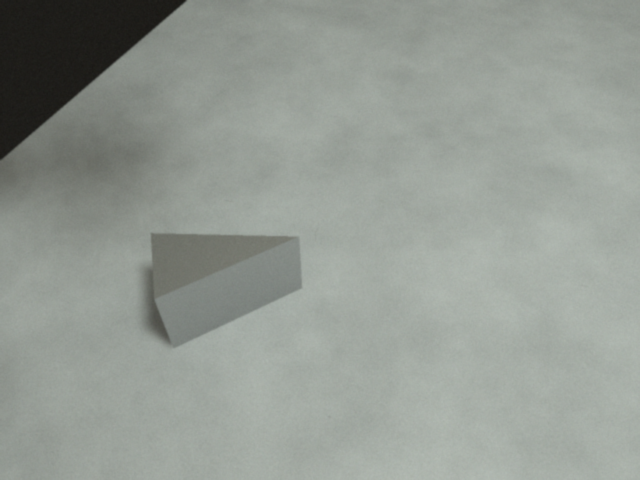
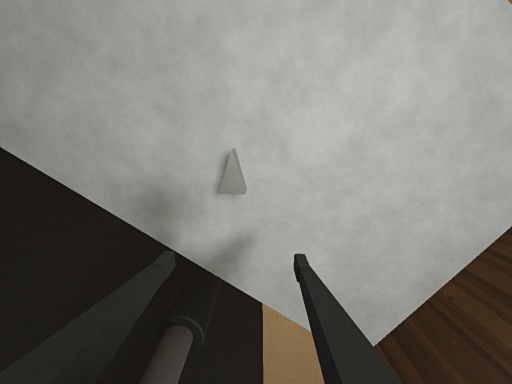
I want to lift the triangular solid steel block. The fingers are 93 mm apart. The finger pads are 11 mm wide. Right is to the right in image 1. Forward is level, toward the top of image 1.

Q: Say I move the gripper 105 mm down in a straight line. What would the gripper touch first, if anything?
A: Nothing
